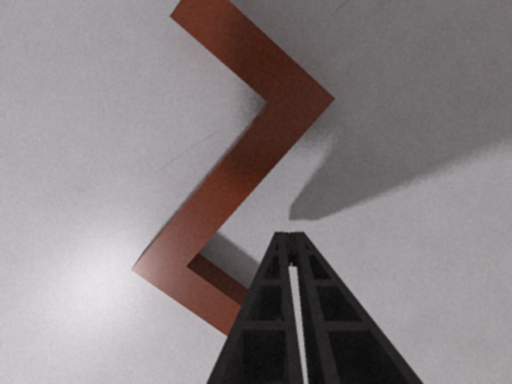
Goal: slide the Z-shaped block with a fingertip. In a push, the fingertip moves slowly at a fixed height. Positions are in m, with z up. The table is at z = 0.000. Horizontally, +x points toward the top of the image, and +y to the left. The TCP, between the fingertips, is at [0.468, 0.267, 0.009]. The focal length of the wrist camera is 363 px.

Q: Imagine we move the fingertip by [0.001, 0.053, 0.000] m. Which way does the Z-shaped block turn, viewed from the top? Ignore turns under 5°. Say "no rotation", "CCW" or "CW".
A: CW

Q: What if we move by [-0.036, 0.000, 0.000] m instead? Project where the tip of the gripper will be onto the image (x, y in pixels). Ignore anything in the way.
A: [286, 313]

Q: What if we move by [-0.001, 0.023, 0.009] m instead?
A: [227, 251]

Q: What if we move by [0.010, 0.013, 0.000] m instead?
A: [257, 215]
